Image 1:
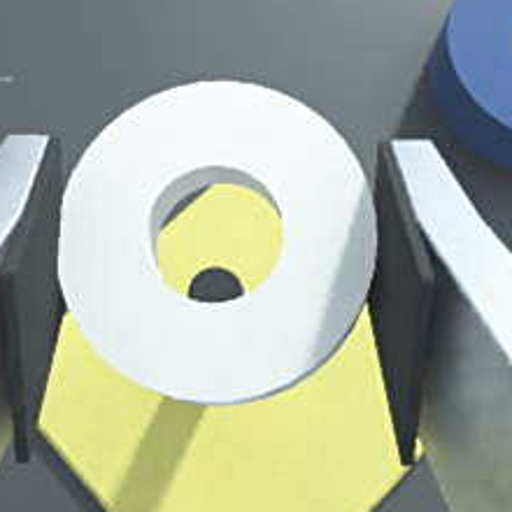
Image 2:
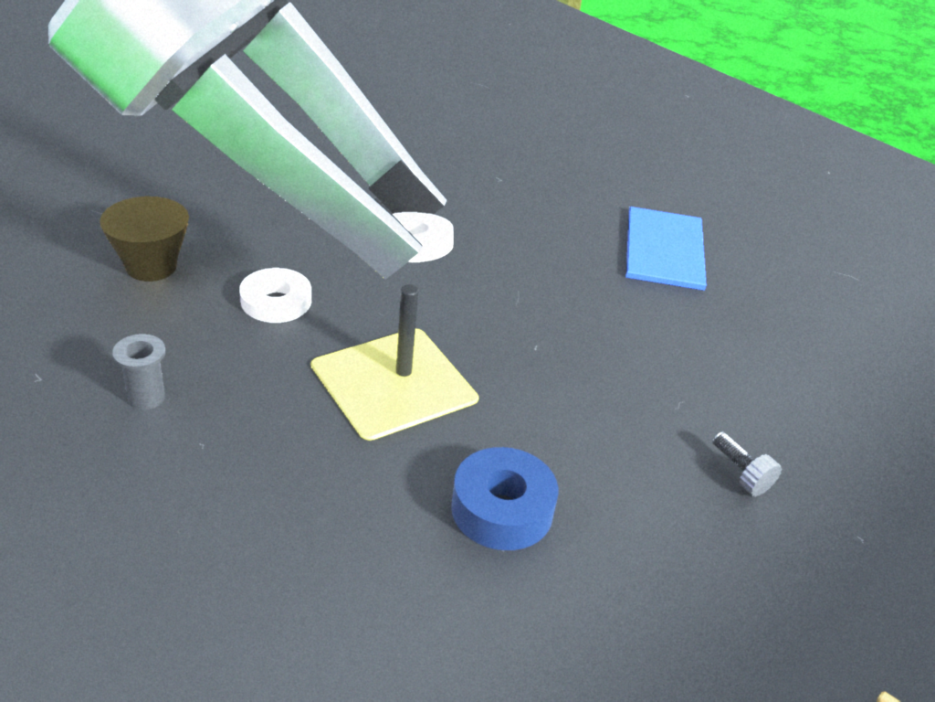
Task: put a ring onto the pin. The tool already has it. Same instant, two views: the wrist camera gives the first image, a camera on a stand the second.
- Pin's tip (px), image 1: (216, 293)
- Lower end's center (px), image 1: (221, 247)
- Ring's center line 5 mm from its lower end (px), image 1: (217, 239)
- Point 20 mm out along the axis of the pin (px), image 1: (224, 252)
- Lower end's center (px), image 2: (411, 245)
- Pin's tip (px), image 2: (409, 289)
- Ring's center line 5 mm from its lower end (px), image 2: (411, 235)
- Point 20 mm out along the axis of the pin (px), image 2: (412, 254)
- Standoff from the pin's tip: 24.6 mm
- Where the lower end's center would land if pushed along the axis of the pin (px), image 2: (408, 287)
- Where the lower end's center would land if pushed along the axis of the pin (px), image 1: (212, 299)
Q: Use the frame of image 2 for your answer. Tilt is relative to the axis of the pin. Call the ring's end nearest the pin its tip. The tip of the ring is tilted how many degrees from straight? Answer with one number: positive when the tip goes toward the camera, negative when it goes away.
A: +10°
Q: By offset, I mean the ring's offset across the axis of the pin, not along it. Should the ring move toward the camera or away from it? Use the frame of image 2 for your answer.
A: toward
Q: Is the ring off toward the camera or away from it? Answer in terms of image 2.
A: away
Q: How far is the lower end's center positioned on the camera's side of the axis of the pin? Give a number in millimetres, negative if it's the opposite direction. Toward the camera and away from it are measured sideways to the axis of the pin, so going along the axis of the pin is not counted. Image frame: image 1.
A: 0.9
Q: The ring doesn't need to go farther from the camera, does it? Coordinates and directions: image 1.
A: Yes, it does.
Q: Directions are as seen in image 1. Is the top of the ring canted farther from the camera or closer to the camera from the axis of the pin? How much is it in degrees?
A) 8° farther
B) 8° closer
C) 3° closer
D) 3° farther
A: B
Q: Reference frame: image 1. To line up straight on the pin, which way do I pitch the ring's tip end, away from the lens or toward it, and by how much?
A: Toward the lens, 8°
